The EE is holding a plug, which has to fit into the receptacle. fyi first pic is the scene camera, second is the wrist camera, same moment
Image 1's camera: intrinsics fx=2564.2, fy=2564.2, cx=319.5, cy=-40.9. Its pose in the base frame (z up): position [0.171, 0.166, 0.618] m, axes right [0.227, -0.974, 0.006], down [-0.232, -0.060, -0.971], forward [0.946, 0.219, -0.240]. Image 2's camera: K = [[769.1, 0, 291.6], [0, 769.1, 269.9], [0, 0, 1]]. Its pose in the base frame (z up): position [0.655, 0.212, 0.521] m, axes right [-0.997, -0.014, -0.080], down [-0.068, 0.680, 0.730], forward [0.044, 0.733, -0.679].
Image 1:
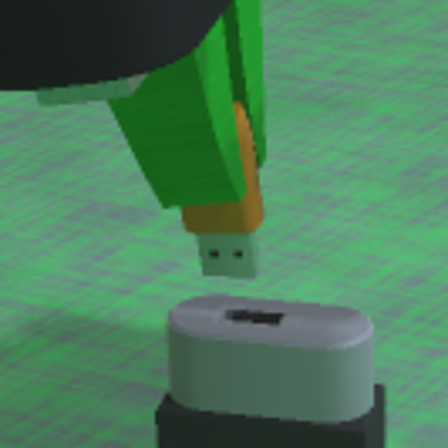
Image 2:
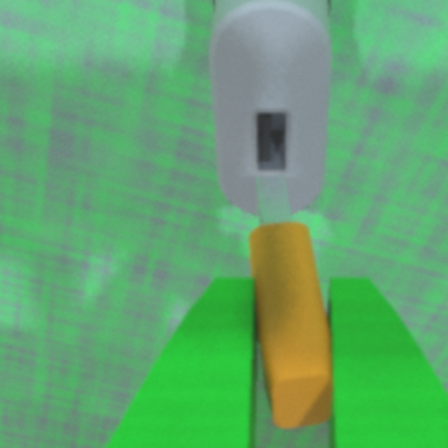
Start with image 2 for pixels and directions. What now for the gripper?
Tilt the plug's back end 7° left and 5° to the near side, pivoting on its tip. Move the plug 4.2 mm to the near side. Then guide it straight in.
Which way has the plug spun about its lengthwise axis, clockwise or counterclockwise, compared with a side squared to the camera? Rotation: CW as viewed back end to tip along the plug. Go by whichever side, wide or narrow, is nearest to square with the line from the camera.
clockwise
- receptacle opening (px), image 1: (252, 317)
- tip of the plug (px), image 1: (232, 271)
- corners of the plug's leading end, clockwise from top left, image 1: (207, 266), (262, 266), (257, 277), (202, 277)
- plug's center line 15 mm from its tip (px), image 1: (222, 210)
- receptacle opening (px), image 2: (271, 142)
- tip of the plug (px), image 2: (270, 200)
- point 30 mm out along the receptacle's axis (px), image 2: (269, 268)
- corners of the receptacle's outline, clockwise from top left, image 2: (255, 112), (286, 112), (285, 170), (257, 170)
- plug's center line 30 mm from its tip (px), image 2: (294, 350)
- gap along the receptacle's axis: 10.2 mm
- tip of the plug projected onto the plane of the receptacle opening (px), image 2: (271, 161)
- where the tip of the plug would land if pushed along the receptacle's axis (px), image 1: (233, 315)
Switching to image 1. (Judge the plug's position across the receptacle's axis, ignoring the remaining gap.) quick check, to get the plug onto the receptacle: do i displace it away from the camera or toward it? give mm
toward the camera, 1.2 mm
